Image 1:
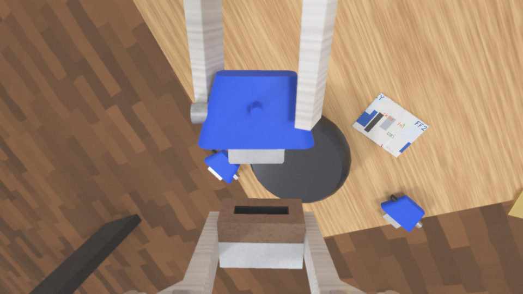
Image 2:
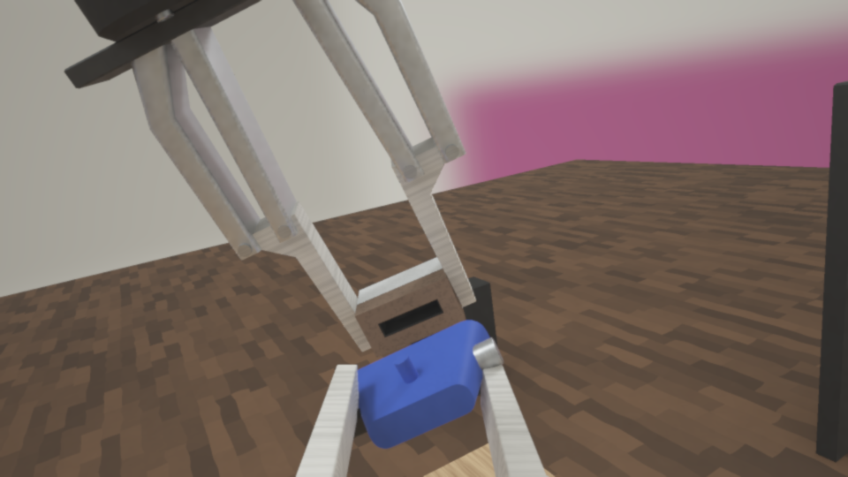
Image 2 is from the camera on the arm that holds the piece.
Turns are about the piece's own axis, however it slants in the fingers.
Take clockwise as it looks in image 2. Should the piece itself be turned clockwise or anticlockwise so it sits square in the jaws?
Clockwise
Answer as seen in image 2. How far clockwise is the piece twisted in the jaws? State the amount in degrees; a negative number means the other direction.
-26.2
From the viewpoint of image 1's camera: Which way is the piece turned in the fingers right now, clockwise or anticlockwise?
Anticlockwise
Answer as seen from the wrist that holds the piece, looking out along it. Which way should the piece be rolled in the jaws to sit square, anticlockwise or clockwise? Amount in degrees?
26.2 degrees clockwise
